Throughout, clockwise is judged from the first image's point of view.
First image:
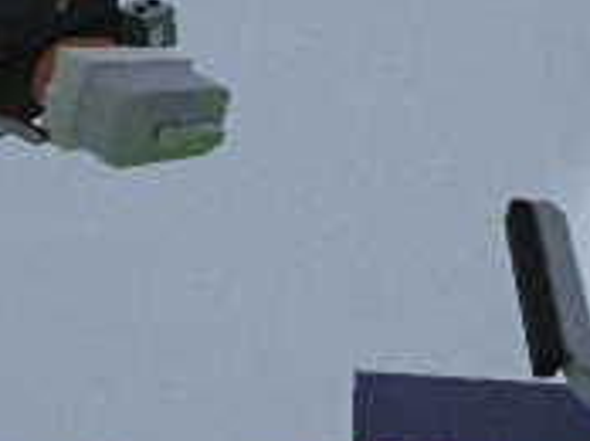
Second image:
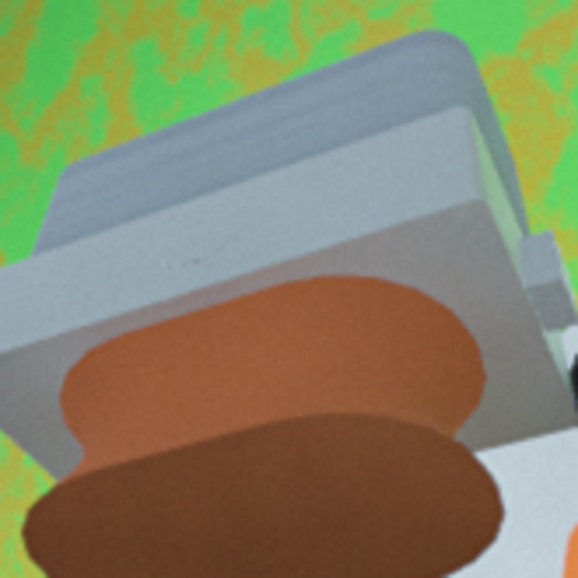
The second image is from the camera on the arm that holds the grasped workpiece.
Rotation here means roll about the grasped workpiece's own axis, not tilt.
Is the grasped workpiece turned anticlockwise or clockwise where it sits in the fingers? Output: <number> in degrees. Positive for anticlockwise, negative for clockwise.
-23
